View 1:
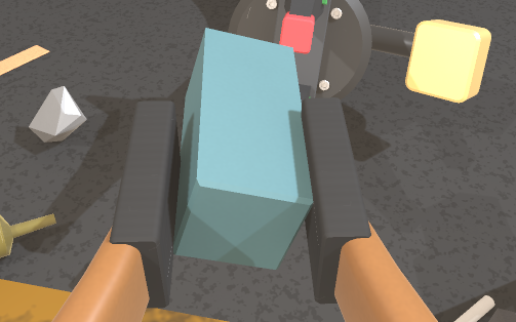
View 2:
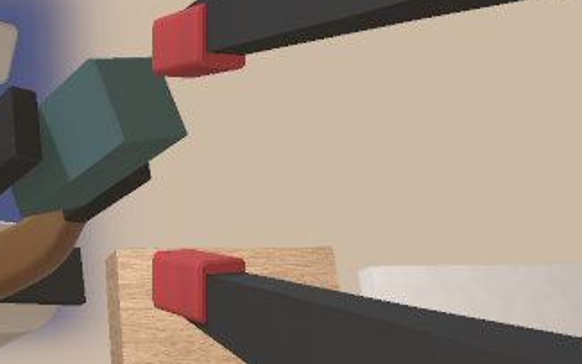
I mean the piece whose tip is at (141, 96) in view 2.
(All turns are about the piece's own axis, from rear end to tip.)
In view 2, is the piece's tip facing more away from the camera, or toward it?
toward
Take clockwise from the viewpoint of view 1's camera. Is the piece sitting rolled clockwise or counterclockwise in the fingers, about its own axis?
clockwise
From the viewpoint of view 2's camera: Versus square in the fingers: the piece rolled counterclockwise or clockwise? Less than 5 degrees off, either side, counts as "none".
counterclockwise
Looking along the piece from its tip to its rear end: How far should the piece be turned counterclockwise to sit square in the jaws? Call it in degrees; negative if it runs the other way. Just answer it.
-16
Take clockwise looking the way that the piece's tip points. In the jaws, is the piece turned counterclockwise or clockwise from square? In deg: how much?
16 degrees clockwise
